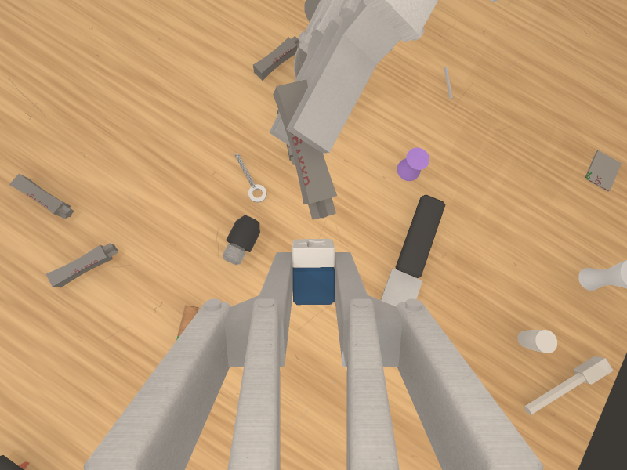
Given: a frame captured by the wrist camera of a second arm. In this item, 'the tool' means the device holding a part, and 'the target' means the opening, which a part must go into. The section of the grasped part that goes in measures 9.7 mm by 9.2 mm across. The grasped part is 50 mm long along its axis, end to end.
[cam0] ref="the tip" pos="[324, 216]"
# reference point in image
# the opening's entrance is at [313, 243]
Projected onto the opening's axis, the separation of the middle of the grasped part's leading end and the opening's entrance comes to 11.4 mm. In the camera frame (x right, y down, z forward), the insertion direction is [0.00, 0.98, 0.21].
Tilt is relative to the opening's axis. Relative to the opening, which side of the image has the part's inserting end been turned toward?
Right

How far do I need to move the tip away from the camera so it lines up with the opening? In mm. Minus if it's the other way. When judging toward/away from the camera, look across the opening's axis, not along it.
2.0

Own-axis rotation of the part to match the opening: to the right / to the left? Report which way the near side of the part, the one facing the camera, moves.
Left
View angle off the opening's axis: 76.4°
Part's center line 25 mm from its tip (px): [307, 153]
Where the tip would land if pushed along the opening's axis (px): [324, 244]
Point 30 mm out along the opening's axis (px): [312, 168]
